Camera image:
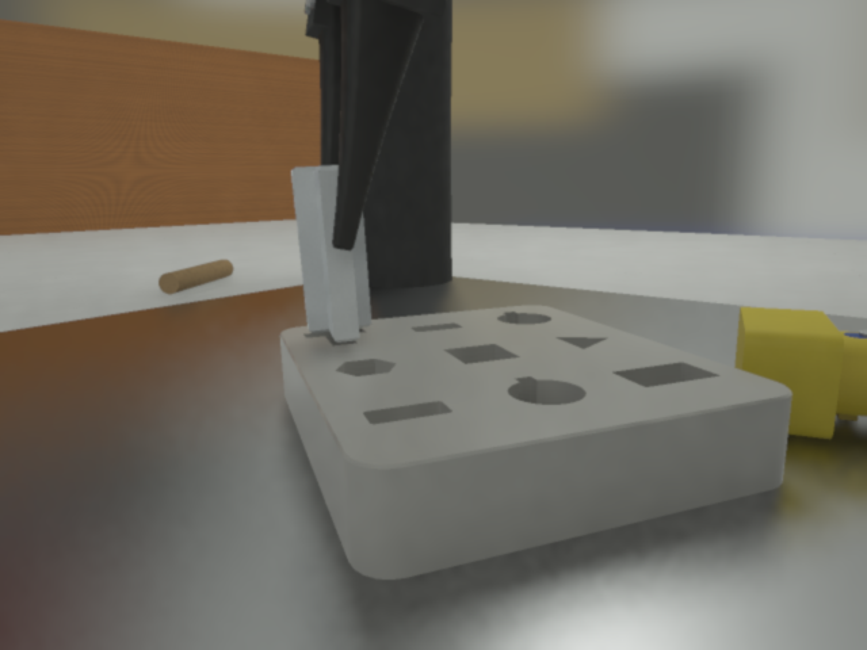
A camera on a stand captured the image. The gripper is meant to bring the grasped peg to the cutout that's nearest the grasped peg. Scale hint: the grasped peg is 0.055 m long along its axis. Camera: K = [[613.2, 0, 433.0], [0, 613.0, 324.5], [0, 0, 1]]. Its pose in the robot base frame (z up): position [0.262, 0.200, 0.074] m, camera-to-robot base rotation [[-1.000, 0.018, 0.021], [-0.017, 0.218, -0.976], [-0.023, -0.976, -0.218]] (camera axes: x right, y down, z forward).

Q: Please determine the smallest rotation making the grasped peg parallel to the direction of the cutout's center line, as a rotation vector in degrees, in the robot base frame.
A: [3, -1, 0]
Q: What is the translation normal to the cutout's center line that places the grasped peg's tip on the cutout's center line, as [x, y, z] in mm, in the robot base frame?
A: [2.6, -6.9, 0.0]
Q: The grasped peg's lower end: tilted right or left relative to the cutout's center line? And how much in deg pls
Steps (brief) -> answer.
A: Lower end at [342, 333]
50 mm back along its center line: [329, 183]
If it were straight, that would be at [334, 182]
The difference has a component of 5.2 px left
At about 3.17 px/mm, that's 5.2 / 3.17 = 1.6 mm
Its top leans asin(1.6 / 50) = 2° that way, so its lower end points right
So: 2° right
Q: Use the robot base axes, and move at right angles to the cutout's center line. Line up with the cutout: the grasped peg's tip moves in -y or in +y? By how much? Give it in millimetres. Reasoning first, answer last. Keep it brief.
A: Move right ≈ -1.4 mm, along [-0.98, -0.18, 0.00]
Move away from the camera ≈ 7.2 mm, along [0.18, -0.98, 0.00]
y: -1.4 × -0.18 + 7.2 × -0.98 = -6.8 mm
So: 6.8 mm -y
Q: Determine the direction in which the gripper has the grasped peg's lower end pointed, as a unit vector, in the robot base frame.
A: [-0.02, -0.05, -1.00]
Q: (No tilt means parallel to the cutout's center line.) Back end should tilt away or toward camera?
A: away
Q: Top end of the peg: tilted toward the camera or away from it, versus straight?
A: Toward
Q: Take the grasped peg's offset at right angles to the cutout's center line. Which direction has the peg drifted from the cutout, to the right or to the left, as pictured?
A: It has drifted to the right.
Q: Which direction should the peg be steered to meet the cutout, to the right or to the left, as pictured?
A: It should be steered to the left.
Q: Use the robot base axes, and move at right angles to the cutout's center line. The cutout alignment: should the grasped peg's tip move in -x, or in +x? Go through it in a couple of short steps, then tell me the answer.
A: Move right ≈ -1.4 mm, along [-0.98, -0.18, 0.00]
Move away from the camera ≈ 7.2 mm, along [0.18, -0.98, 0.00]
x: -1.4 × -0.98 + 7.2 × 0.18 = 2.7 mm
So: +x
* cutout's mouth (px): [338, 337]
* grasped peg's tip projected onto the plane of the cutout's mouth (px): [343, 342]
